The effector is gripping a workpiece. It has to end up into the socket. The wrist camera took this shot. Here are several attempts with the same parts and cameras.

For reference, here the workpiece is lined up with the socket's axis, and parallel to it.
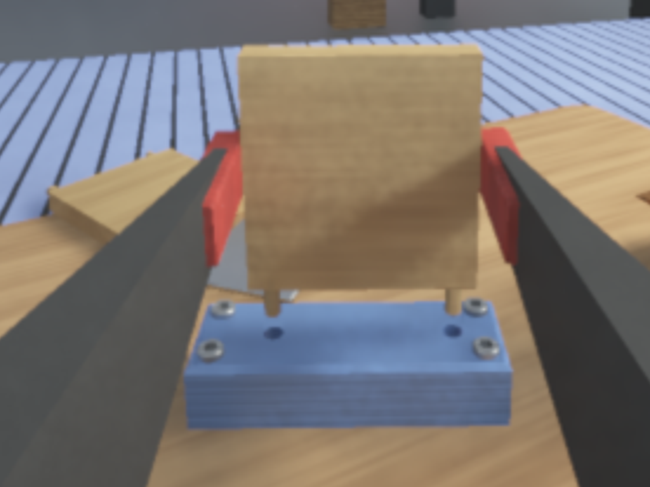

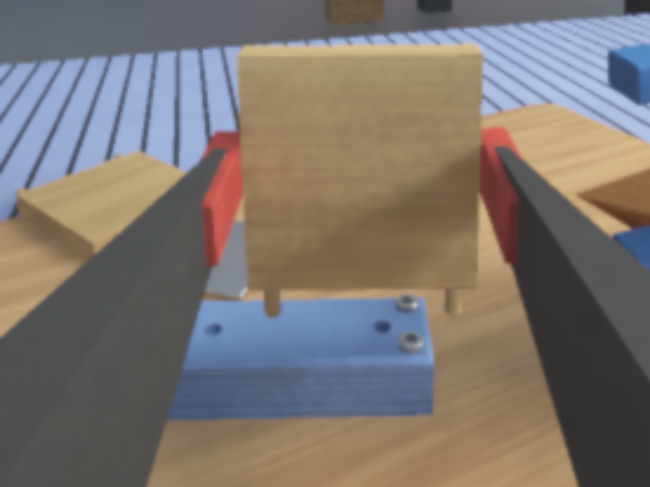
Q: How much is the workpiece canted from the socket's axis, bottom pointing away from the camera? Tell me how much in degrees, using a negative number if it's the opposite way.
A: 0
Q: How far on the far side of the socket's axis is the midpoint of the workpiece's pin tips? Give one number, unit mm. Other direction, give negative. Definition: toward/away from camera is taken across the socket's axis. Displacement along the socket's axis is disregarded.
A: -10.3
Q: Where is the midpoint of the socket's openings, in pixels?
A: (297, 328)
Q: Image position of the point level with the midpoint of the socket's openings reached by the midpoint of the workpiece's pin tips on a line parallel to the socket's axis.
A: (363, 349)

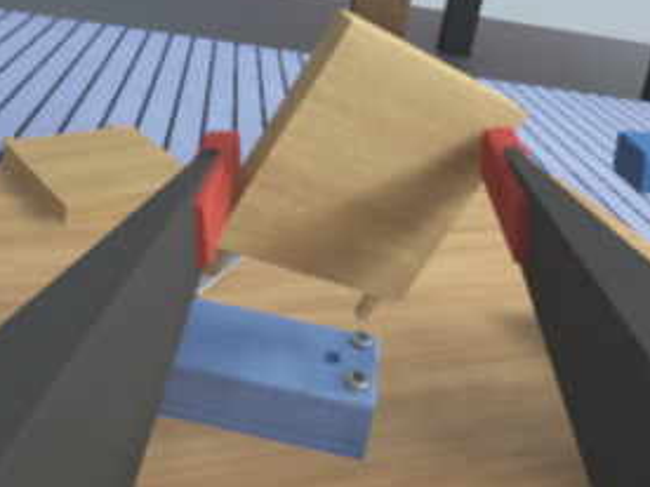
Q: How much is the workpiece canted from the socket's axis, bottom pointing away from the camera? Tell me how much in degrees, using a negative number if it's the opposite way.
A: -2
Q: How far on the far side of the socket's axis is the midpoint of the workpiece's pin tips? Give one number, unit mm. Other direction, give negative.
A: -7.9
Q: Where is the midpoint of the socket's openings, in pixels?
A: (246, 338)
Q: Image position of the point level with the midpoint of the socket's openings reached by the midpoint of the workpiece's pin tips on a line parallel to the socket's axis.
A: (275, 363)

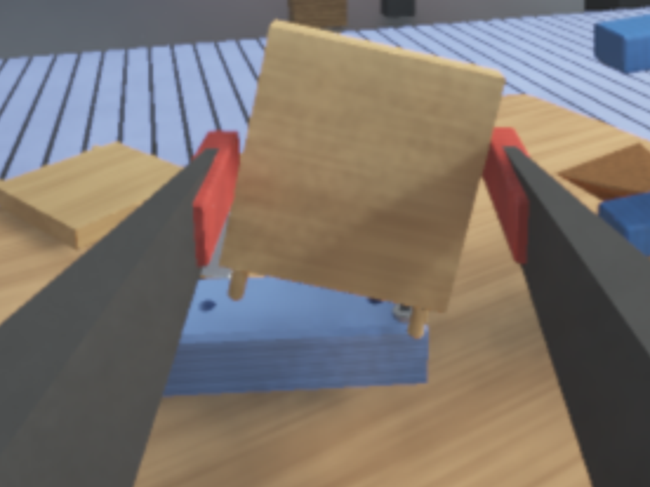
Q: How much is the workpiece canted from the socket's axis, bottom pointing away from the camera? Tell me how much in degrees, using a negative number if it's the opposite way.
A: -4
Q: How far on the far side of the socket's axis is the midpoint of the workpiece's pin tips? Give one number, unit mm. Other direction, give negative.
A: -16.5
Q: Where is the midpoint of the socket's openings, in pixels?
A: (291, 302)
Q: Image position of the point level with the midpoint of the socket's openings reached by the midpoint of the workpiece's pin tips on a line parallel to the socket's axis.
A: (325, 339)

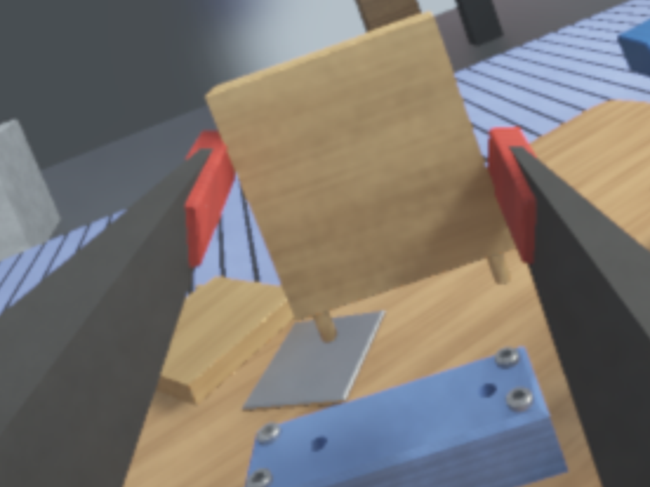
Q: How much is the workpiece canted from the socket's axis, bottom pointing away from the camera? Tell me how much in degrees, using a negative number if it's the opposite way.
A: 0
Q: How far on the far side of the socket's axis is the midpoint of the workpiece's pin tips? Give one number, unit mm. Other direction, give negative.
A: -2.4
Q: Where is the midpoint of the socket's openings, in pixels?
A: (401, 417)
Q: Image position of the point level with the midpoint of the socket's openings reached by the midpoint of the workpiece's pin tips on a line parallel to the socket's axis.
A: (450, 402)

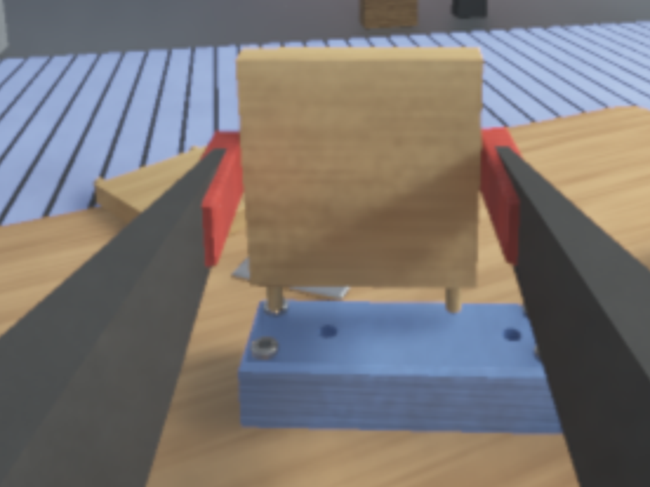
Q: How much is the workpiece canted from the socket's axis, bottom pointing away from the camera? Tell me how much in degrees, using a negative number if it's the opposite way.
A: 3
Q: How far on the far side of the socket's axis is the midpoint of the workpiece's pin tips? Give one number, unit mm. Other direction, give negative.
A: 6.2
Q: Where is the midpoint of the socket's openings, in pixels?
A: (419, 333)
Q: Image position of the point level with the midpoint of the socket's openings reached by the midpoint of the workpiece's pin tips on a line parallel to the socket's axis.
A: (363, 316)
